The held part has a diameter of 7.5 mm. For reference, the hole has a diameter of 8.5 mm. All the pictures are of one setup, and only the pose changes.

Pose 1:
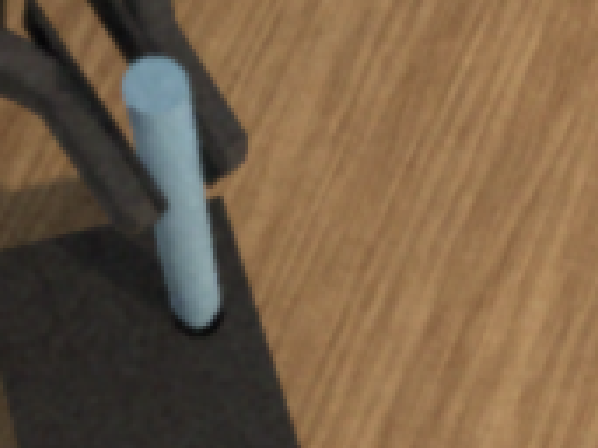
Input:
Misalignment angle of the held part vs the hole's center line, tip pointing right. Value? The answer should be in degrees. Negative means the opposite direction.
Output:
0.0
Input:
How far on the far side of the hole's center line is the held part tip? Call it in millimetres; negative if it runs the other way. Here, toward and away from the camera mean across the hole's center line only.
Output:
-0.1
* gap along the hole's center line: 0.2 mm

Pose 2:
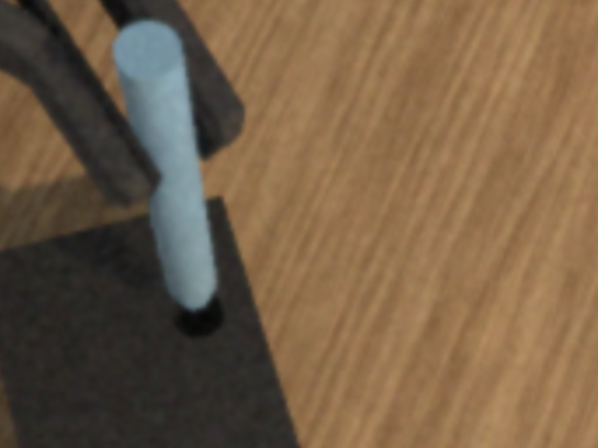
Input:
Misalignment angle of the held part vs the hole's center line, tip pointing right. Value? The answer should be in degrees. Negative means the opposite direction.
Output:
0.0
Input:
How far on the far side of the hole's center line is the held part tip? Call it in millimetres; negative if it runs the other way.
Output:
+0.2
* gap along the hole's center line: 5.9 mm

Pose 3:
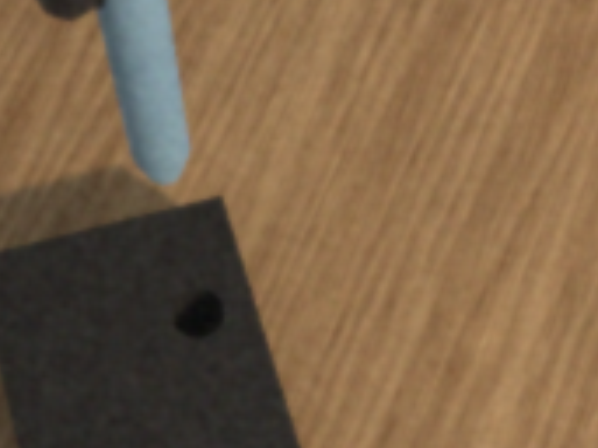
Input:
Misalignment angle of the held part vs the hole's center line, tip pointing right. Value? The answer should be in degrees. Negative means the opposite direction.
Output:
0.0
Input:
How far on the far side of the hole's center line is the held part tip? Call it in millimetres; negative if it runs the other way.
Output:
+1.9
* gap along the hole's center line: 38.2 mm

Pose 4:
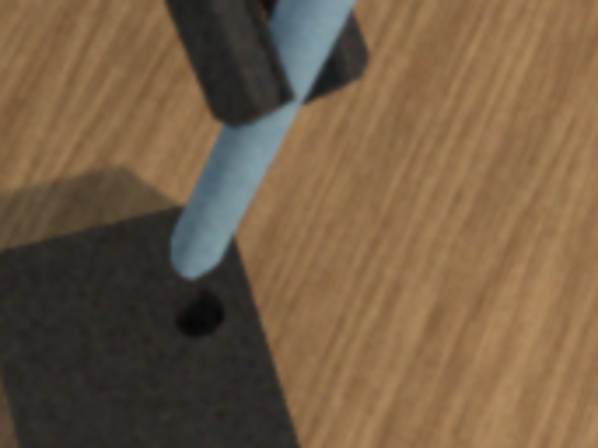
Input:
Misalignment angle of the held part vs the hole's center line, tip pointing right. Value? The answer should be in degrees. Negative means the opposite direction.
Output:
-22.0
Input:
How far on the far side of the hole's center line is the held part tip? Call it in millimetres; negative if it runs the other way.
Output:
+0.2
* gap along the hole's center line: 15.7 mm

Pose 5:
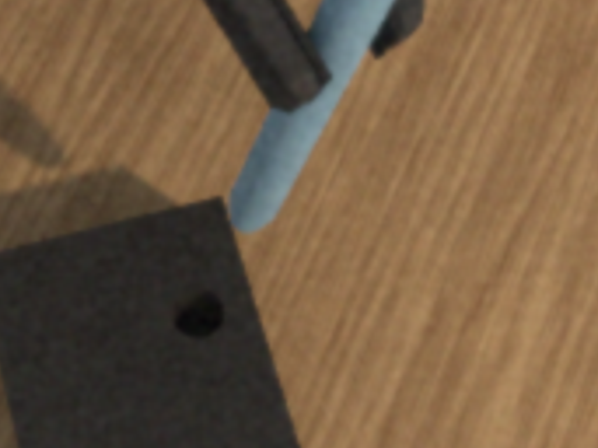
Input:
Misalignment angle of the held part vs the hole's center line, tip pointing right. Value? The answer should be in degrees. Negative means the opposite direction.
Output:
-19.2
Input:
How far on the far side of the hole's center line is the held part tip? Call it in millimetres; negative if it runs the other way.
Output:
+8.9
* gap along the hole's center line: 11.4 mm

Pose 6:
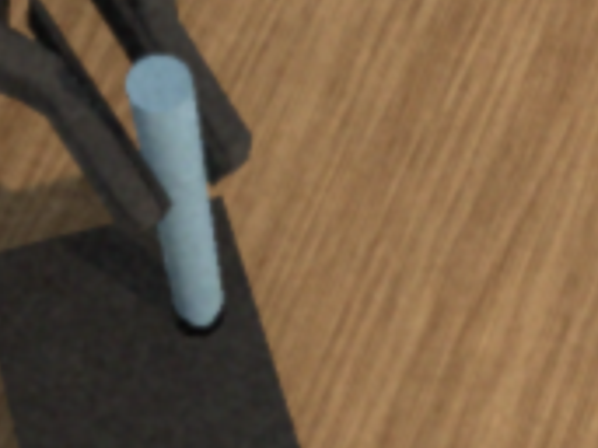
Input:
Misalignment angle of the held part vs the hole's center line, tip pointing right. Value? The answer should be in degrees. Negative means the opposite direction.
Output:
-0.1
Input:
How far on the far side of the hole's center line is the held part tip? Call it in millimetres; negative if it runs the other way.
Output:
+0.1
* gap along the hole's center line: 0.2 mm

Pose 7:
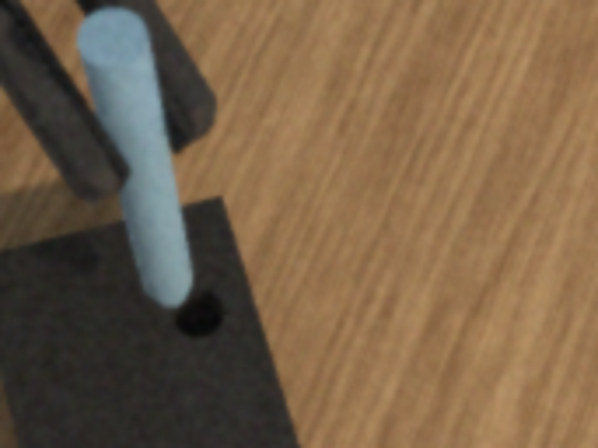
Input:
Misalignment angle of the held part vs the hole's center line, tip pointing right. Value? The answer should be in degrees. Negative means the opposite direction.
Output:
0.0
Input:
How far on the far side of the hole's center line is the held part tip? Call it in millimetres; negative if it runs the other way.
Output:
-0.8
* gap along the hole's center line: 10.0 mm

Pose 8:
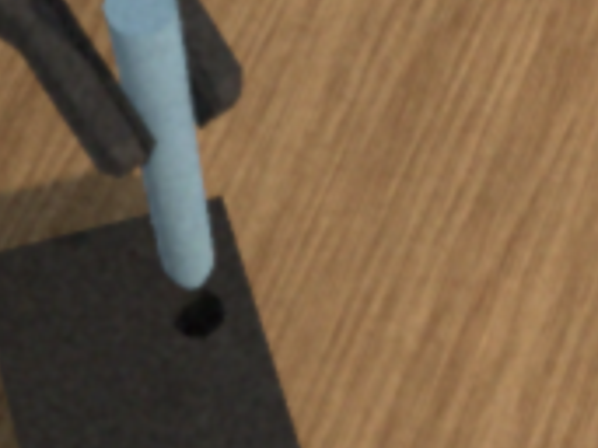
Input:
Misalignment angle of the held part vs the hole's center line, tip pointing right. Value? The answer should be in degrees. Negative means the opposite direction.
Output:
0.0
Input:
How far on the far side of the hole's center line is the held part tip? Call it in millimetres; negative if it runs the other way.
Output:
0.0
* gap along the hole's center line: 13.2 mm
